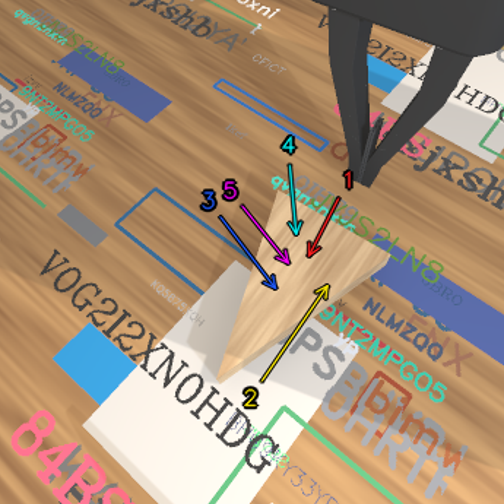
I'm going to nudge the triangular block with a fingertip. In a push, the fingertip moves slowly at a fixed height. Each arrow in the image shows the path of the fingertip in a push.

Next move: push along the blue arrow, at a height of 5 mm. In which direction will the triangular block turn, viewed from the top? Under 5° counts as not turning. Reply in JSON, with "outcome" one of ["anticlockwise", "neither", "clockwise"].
{"outcome": "anticlockwise"}
